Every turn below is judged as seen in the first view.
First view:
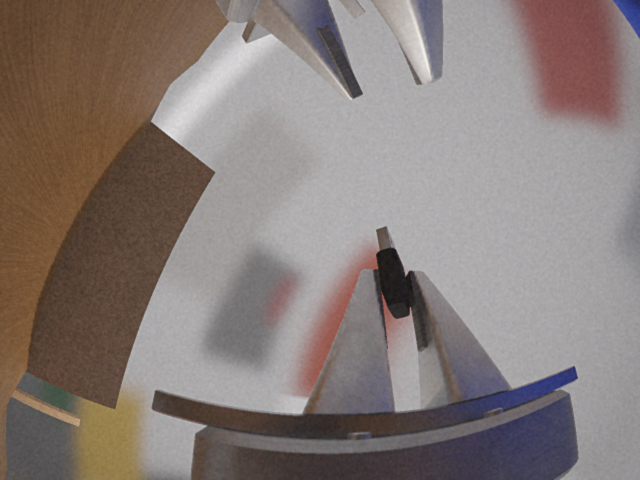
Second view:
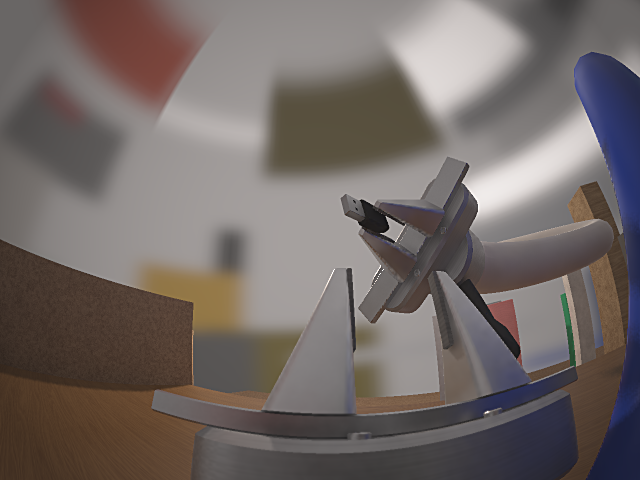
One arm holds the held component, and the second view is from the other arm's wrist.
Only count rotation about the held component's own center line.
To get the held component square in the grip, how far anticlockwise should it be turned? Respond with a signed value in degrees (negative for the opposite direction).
-31
